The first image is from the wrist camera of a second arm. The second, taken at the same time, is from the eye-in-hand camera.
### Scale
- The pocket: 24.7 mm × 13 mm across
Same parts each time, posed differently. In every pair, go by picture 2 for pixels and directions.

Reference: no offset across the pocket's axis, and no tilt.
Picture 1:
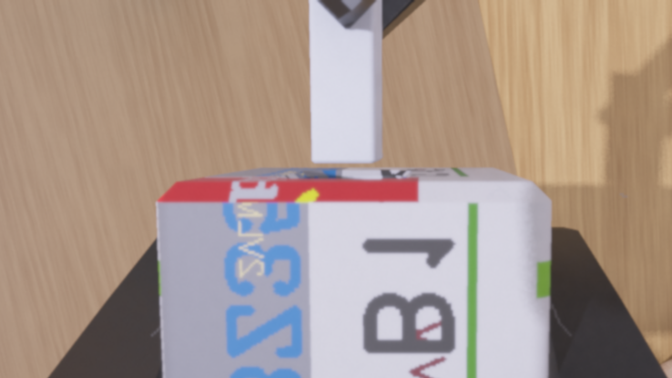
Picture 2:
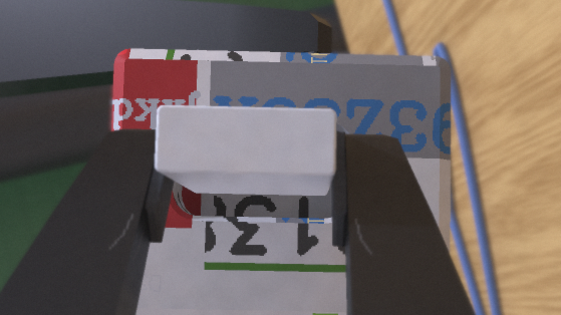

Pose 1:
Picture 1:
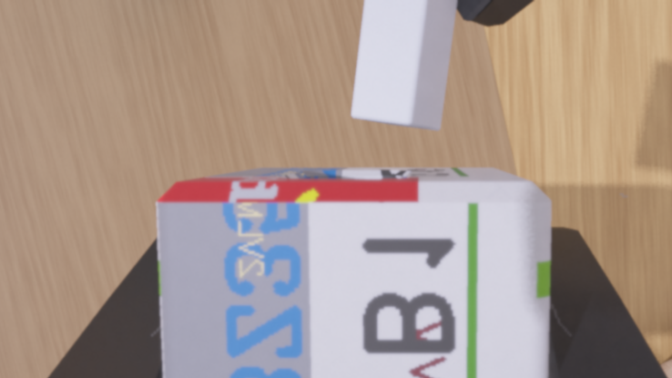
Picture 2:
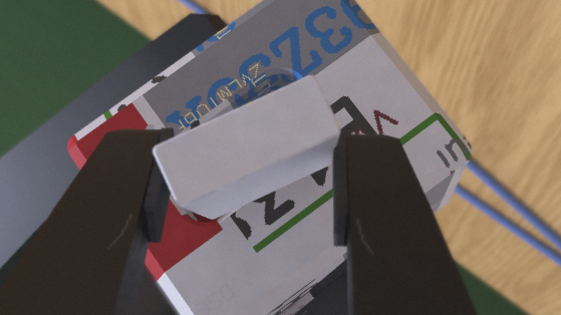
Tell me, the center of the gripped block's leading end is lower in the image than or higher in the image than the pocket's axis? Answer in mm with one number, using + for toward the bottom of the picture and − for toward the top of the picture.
4.7
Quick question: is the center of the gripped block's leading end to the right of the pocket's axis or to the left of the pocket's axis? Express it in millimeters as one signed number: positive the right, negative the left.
3.5
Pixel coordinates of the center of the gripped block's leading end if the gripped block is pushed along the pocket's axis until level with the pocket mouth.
(266, 177)

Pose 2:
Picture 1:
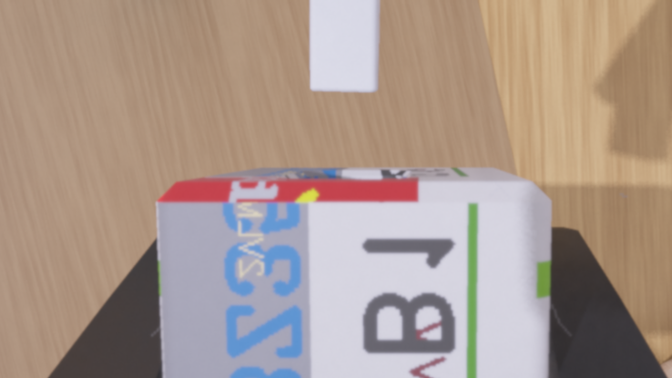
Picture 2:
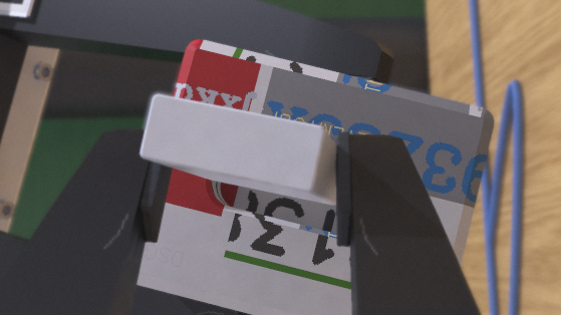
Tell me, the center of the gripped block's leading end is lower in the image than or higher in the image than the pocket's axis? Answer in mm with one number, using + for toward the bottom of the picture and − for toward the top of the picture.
-0.6
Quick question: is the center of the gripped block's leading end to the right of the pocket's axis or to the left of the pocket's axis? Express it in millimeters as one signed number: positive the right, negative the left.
-2.2
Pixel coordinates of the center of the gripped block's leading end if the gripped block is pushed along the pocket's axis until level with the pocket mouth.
(281, 173)
